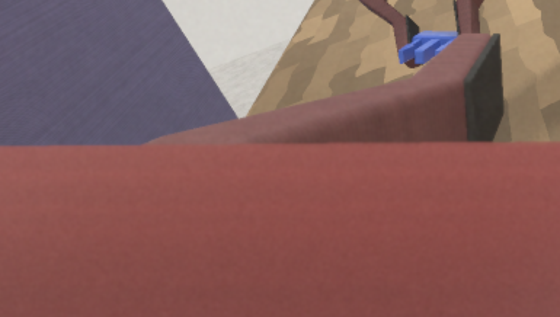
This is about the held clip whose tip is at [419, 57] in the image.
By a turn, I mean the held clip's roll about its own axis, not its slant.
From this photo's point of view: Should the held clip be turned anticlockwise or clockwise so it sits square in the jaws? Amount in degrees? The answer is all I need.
19° anticlockwise
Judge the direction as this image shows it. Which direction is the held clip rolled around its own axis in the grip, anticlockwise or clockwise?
Clockwise
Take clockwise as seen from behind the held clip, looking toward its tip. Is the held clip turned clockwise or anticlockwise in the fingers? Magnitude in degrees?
19° anticlockwise
